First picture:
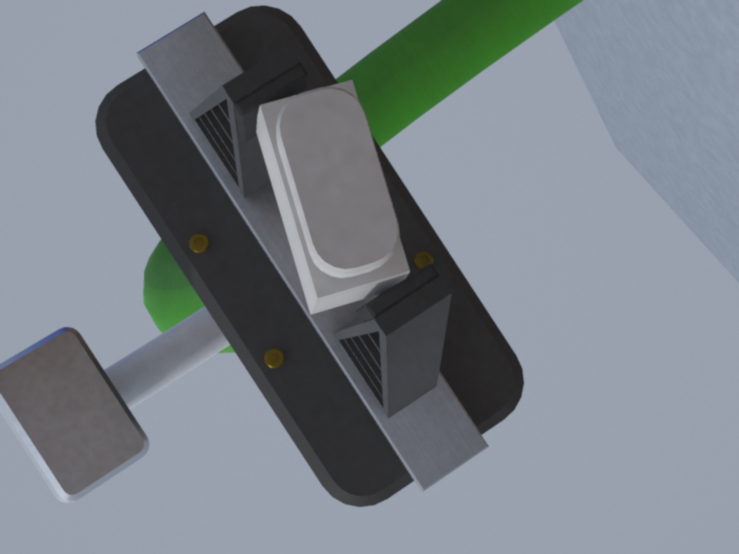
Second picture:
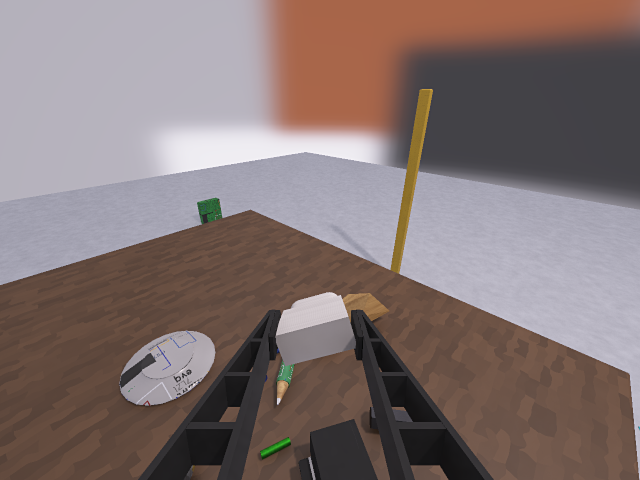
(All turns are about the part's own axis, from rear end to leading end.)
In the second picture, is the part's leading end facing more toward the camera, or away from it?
Away

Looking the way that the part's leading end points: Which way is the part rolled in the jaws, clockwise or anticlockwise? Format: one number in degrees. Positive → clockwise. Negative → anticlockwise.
-17

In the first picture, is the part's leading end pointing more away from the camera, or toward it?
Toward
